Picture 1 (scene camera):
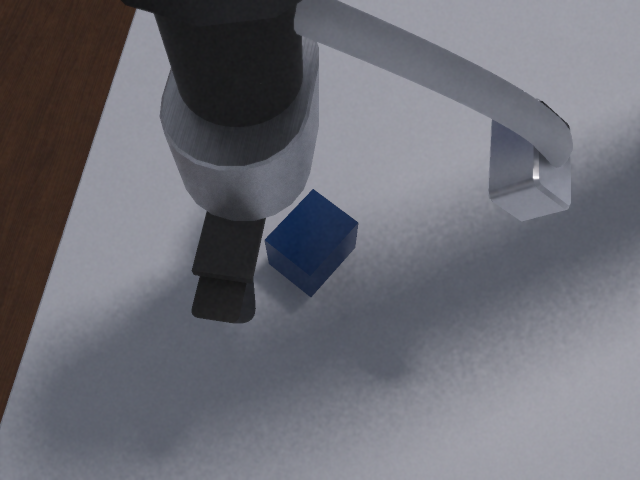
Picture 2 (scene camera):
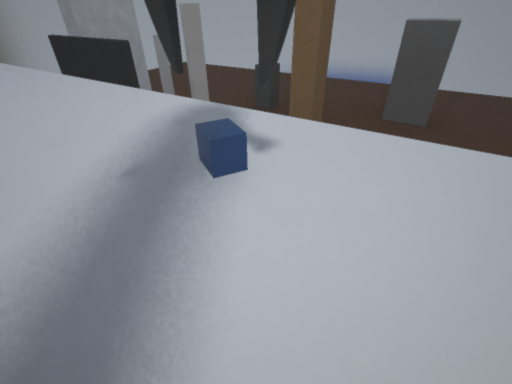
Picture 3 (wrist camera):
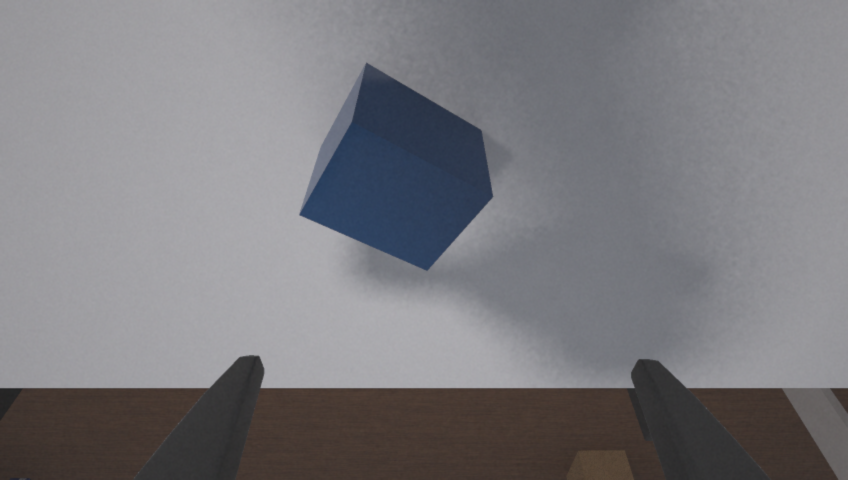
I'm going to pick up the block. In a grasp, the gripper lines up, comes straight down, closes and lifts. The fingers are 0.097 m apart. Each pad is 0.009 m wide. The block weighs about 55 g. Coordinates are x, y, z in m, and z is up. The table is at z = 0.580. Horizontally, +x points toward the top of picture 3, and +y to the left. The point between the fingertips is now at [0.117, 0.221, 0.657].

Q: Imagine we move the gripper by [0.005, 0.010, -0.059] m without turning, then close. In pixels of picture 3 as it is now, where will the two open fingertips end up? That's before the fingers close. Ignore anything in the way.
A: [272, 207] and [552, 210]

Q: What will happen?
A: It slips out as the fingers close.
